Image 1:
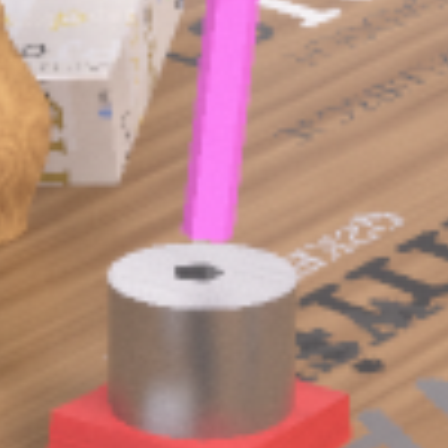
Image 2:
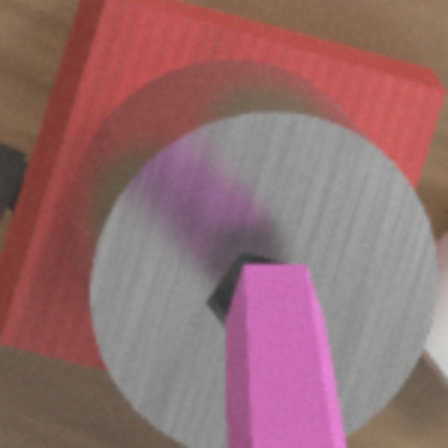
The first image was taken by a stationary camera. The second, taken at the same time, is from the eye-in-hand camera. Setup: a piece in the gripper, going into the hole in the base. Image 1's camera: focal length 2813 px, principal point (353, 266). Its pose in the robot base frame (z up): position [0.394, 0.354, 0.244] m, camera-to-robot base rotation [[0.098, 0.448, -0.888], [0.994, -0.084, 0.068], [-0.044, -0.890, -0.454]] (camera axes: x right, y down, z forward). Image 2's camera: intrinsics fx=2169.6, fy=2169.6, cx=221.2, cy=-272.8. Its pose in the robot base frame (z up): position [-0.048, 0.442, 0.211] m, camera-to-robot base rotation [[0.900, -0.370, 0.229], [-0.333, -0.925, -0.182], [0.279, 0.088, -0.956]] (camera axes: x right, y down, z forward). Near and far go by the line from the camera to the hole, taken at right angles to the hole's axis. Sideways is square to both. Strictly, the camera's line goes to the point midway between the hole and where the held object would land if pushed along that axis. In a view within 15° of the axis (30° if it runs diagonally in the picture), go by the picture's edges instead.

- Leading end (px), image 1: (207, 235)
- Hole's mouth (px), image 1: (198, 272)
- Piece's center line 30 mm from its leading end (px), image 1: (226, 56)
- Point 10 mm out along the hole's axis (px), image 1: (198, 215)
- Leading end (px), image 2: (275, 305)
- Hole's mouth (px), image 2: (257, 299)
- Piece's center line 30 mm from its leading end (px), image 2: (285, 418)
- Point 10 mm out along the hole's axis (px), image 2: (277, 336)
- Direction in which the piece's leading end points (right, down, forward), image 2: [0.00, 0.00, 1.00]
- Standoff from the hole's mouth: 7 mm
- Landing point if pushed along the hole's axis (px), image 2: (261, 281)
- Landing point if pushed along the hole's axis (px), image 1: (206, 274)
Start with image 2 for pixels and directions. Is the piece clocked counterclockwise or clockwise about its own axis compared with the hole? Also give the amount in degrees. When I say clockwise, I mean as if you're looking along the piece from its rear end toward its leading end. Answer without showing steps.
Counterclockwise, 17 deg
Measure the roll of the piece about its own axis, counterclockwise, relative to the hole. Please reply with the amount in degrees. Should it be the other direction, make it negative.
17
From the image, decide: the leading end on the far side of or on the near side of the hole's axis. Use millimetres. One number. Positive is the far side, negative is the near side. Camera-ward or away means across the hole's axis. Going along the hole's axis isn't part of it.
-1
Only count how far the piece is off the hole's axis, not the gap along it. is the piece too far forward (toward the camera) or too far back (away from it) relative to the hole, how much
too far forward, 1 mm
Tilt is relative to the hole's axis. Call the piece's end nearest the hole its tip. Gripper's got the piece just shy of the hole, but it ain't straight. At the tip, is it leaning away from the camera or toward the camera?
Away
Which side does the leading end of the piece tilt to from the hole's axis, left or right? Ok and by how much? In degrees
Right, 6 deg
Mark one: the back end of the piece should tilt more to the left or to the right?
right
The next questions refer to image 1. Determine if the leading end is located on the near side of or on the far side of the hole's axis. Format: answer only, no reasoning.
Near side
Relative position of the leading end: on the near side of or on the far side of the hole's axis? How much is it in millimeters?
Near side, 1 mm
